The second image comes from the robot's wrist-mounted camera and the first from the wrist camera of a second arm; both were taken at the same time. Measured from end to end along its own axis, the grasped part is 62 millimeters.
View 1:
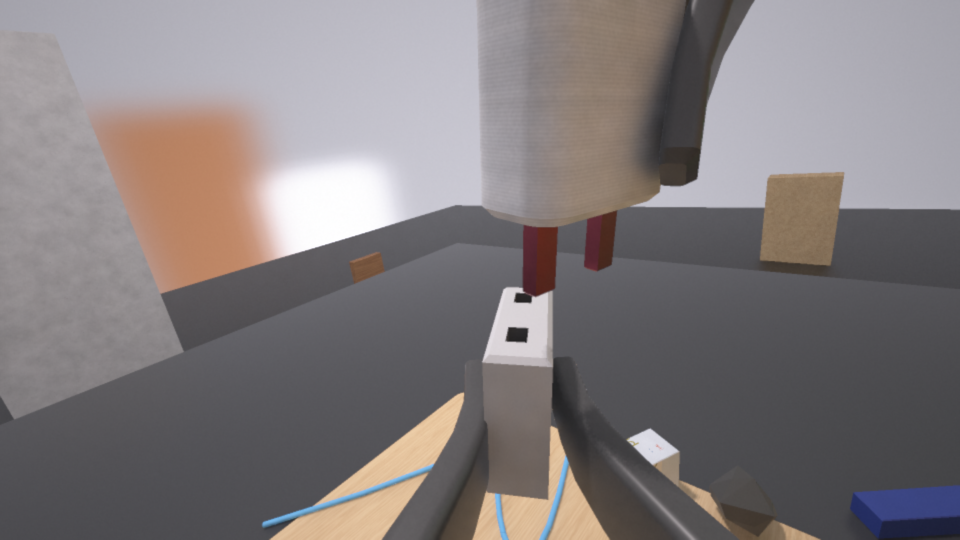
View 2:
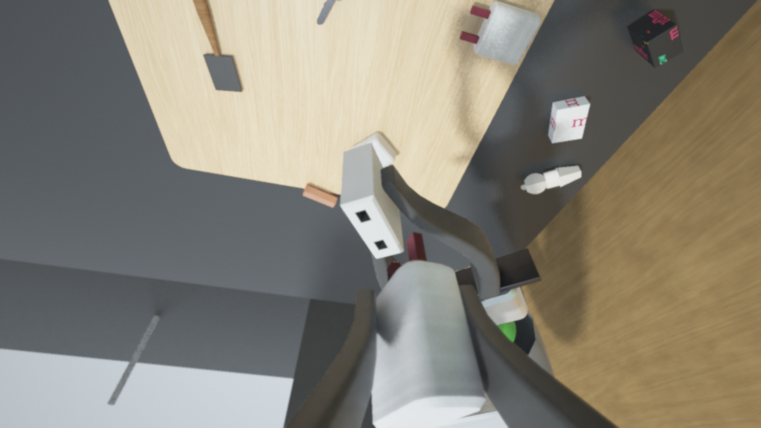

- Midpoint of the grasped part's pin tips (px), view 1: (570, 278)
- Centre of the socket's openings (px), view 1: (520, 314)
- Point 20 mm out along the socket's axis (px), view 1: (520, 240)
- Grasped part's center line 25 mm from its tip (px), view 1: (576, 172)
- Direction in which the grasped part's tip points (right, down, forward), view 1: [0.03, 0.93, 0.36]
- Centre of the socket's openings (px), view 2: (372, 231)
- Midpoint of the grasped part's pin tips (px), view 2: (403, 251)
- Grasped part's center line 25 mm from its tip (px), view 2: (410, 306)
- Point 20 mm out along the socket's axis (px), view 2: (373, 269)
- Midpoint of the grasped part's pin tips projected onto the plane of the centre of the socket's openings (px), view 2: (400, 230)
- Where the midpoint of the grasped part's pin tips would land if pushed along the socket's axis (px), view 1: (568, 323)

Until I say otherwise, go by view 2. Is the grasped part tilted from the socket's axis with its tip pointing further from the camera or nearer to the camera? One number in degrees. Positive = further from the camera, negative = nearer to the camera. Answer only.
-2

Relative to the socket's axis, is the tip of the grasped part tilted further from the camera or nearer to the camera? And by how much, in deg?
2° nearer

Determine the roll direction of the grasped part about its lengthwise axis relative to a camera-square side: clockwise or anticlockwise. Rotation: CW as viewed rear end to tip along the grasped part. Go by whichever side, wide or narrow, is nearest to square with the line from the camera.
Clockwise

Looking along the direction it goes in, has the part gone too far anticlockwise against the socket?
No

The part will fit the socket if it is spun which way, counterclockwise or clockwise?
counterclockwise

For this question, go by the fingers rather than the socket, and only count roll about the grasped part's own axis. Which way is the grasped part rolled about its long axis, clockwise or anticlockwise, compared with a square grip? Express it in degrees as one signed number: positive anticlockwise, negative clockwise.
-23

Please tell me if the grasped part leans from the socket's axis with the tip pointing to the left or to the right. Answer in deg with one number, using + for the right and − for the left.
-1
